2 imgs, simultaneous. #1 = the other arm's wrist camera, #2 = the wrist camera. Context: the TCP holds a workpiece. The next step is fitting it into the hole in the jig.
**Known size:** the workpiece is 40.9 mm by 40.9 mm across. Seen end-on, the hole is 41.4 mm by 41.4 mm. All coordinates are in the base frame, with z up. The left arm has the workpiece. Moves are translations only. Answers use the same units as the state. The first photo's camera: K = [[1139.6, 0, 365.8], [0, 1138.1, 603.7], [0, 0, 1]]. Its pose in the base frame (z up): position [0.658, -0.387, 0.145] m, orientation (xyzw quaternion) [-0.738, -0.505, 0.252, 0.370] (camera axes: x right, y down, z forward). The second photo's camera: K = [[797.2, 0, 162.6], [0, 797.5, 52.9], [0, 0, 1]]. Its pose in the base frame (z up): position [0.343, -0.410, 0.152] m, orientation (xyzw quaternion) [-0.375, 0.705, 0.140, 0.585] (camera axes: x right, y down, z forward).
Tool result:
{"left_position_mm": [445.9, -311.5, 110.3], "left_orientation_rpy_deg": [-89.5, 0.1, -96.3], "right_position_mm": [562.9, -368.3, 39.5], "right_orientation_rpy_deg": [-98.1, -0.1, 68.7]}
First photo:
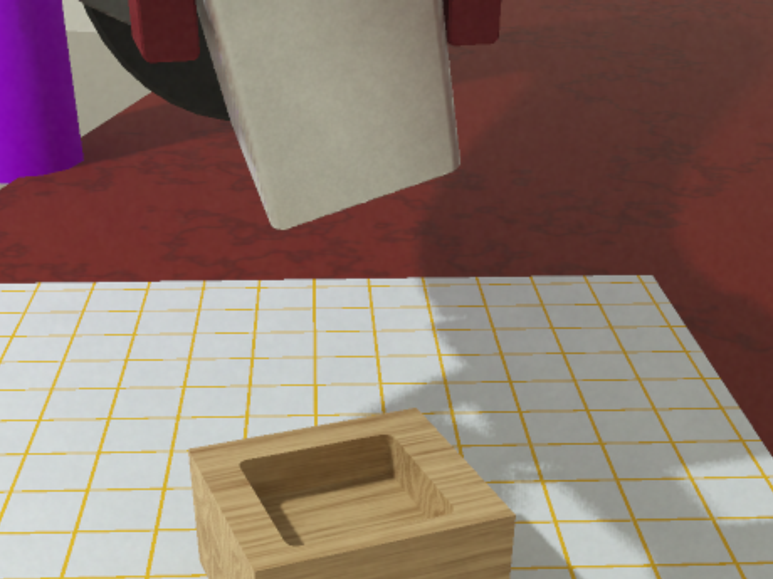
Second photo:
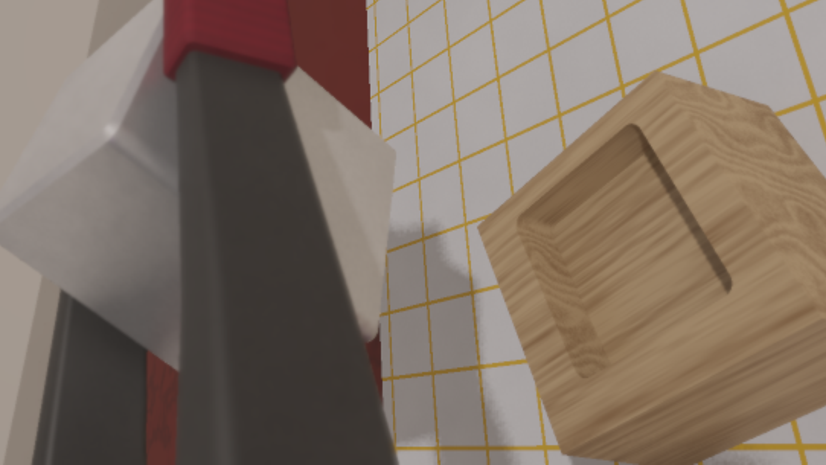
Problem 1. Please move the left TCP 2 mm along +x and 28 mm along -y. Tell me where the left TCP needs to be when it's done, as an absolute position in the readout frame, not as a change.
[447.9, -339.5, 110.3]

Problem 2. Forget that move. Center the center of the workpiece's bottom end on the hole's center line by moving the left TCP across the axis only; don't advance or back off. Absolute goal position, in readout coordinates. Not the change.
[461.7, -317.9, 110.3]
